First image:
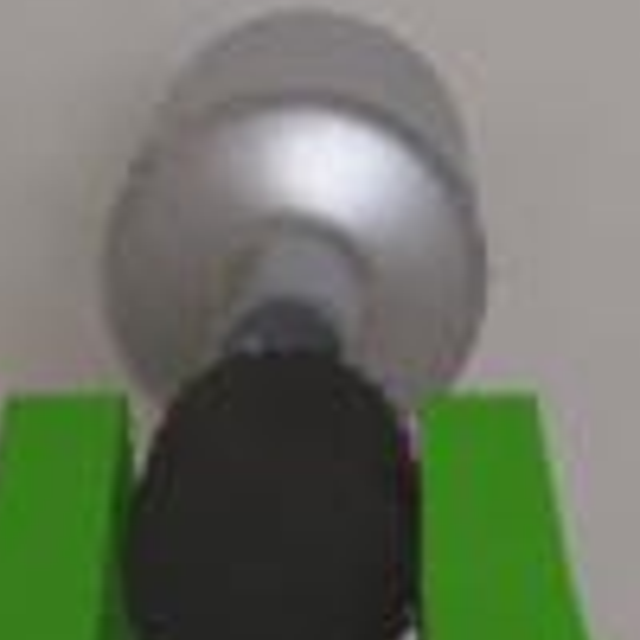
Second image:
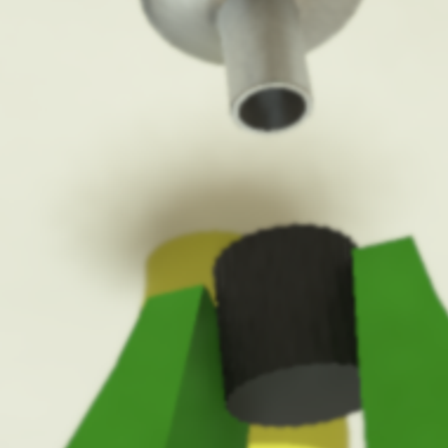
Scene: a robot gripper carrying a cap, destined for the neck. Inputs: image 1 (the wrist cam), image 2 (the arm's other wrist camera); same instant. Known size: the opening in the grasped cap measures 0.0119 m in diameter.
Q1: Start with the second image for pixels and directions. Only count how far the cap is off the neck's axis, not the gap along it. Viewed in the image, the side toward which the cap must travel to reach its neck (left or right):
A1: Right
